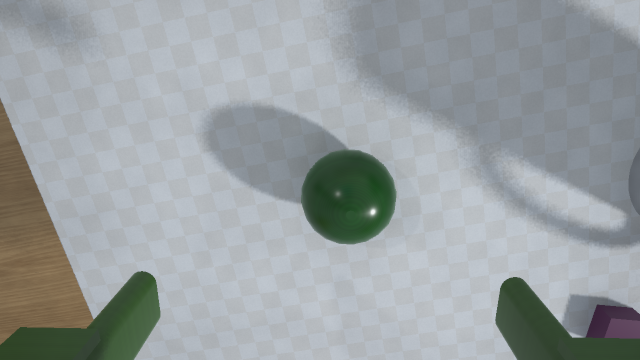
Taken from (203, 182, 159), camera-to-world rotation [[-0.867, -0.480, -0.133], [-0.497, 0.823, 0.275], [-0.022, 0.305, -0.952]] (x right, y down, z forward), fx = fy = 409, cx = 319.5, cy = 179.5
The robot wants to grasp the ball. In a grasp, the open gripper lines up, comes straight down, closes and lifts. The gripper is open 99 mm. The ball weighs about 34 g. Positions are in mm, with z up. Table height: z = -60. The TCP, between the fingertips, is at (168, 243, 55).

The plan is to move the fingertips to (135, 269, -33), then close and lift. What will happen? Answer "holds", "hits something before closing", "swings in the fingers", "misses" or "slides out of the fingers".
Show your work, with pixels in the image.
Open fingertips: (263, 263) and (451, 266)
Their height above the table: 27 mm
Way in: clear.
Between the pads: nothing. They close 5 mm to the side of it.
Answer: misses

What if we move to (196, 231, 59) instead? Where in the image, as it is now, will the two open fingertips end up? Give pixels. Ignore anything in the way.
(76, 225) and (442, 230)

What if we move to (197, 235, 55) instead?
(76, 228) and (429, 233)
